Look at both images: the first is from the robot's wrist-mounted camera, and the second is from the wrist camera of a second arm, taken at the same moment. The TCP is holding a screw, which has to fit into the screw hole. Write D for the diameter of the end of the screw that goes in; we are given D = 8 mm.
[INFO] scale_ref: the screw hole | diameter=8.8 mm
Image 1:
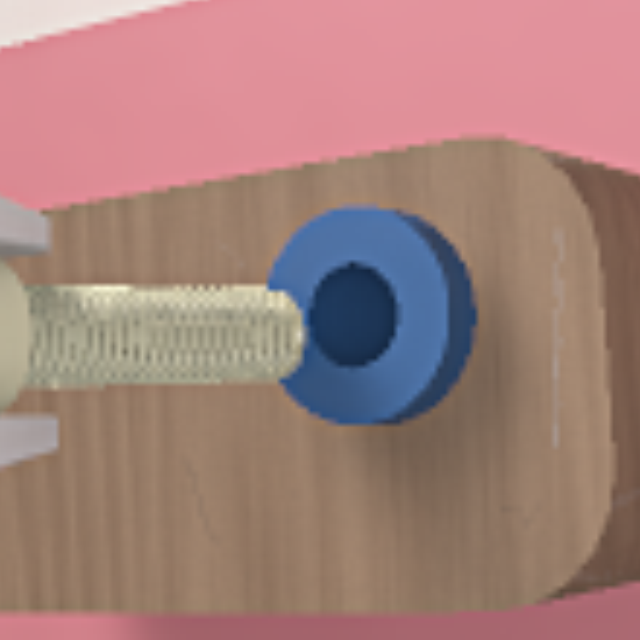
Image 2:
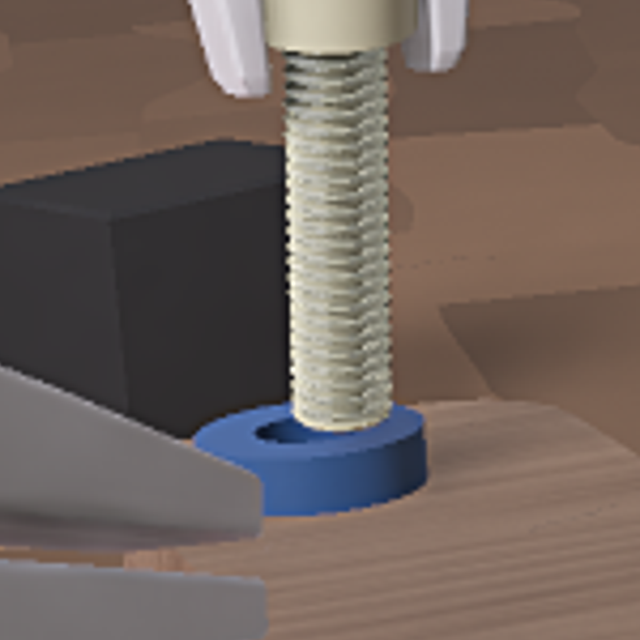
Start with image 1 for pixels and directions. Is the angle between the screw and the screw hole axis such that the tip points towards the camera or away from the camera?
towards
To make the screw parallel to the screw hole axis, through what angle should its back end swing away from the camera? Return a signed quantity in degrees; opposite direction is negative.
-10
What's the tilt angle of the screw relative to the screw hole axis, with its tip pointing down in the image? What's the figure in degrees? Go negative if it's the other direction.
-2
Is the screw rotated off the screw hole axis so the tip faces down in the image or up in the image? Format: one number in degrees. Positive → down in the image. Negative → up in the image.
-2
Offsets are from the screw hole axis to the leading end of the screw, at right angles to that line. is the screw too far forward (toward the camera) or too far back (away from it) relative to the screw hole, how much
too far back, 6.2 mm
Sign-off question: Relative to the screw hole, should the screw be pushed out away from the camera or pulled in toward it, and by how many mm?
In toward the camera, 6.2 mm
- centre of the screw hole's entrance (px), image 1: (353, 315)
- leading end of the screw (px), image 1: (273, 335)
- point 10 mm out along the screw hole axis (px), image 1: (288, 310)
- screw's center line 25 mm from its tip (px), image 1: (45, 335)
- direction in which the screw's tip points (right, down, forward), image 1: [0.81, -0.01, 0.59]
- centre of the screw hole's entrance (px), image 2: (308, 428)
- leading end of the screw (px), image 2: (341, 413)
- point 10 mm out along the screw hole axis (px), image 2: (298, 307)
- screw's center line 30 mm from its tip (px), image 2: (334, 43)
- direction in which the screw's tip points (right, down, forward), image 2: [0.05, 0.89, 0.45]
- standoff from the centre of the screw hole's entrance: 2.5 mm
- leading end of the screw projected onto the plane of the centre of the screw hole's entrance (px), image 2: (344, 444)
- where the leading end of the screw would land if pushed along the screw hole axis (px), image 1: (289, 336)
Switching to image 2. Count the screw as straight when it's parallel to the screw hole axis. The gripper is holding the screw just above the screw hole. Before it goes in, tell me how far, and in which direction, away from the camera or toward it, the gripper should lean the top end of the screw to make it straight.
10 degrees, away from the camera
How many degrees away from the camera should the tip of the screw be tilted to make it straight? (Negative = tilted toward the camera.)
-10°
